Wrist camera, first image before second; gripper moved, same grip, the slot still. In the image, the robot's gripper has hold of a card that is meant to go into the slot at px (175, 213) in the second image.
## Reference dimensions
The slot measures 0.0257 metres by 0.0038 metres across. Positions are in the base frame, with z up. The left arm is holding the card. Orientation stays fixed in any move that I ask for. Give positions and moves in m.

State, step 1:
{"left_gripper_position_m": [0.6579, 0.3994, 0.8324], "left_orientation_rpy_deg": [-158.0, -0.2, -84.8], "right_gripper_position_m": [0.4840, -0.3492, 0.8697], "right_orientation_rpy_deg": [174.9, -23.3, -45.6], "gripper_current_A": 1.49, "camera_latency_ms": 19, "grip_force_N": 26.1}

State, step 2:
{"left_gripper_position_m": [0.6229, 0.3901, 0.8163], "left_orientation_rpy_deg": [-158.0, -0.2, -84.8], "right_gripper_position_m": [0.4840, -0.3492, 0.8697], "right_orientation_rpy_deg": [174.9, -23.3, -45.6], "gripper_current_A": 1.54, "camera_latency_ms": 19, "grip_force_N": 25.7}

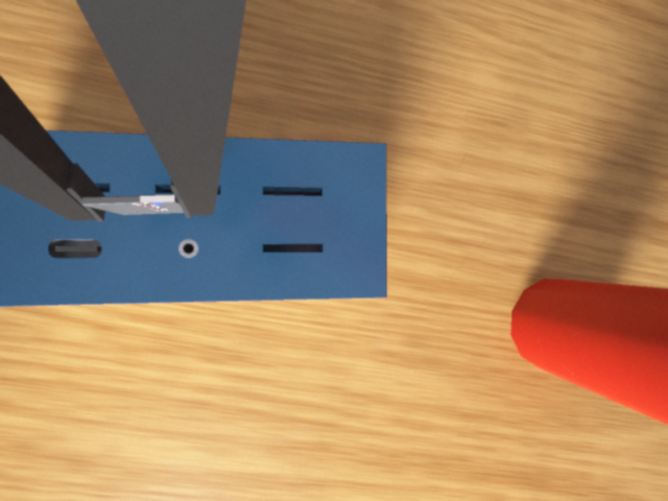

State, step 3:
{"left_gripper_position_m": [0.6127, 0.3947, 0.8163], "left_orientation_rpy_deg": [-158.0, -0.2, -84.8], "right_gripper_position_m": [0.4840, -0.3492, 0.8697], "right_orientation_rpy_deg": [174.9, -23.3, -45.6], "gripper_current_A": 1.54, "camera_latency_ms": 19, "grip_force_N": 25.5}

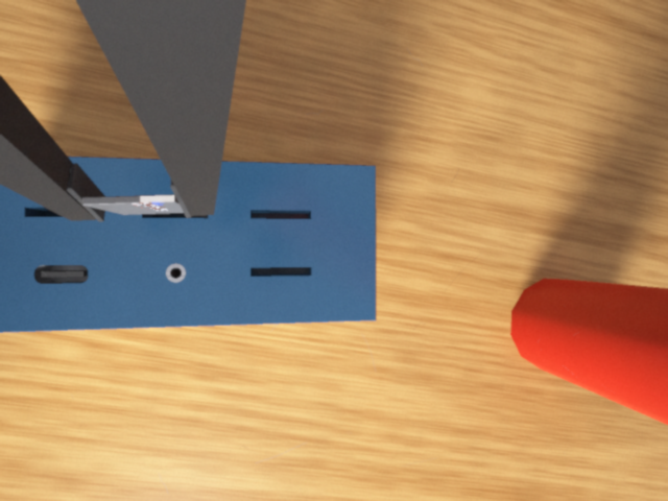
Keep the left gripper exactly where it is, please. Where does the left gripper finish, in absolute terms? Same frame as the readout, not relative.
[0.6127, 0.3947, 0.8163]

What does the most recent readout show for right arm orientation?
[174.9, -23.3, -45.6]
